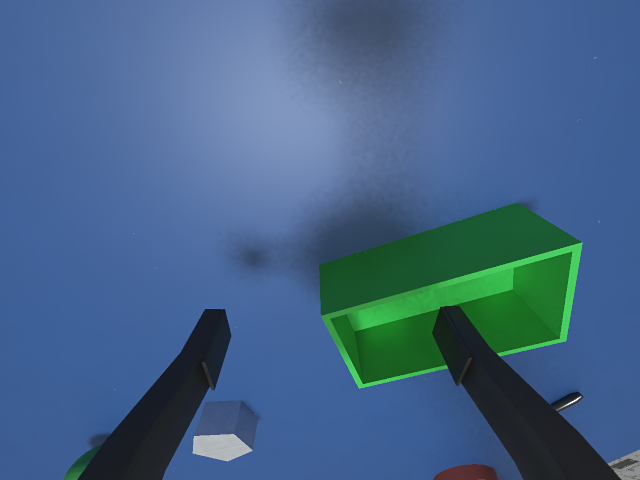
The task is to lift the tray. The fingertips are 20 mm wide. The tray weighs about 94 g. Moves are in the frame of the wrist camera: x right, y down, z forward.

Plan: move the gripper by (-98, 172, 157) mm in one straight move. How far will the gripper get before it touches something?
About 61 mm
